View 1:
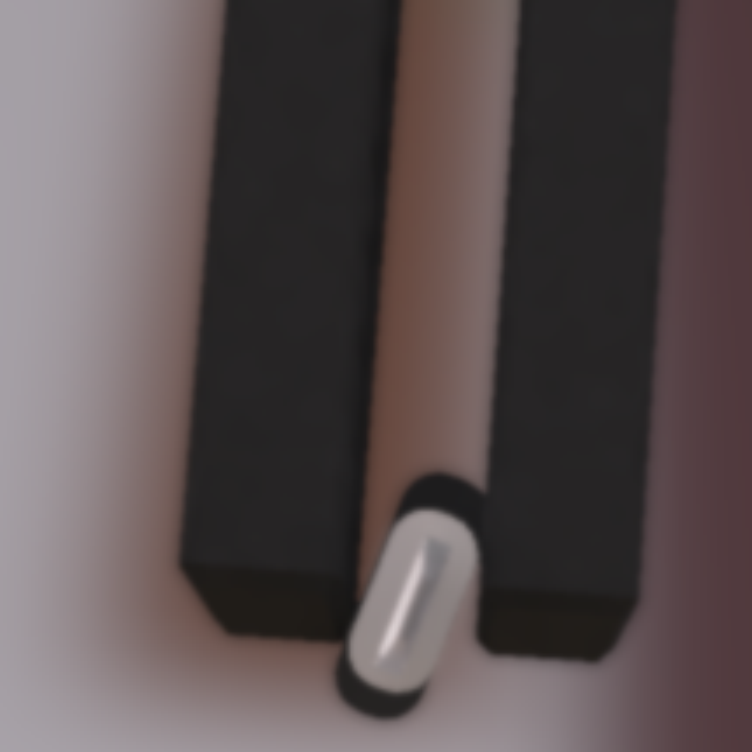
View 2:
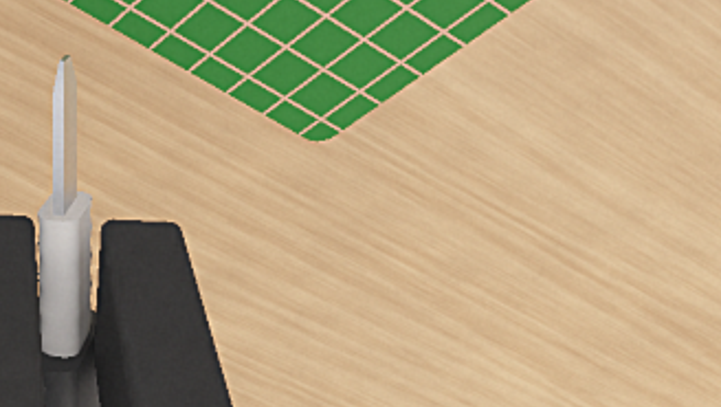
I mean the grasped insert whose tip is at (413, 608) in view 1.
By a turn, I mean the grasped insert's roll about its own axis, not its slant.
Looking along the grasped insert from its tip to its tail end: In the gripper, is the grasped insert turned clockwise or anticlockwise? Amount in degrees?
17.7° clockwise
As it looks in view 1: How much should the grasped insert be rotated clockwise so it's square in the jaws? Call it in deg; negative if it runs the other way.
-17.7
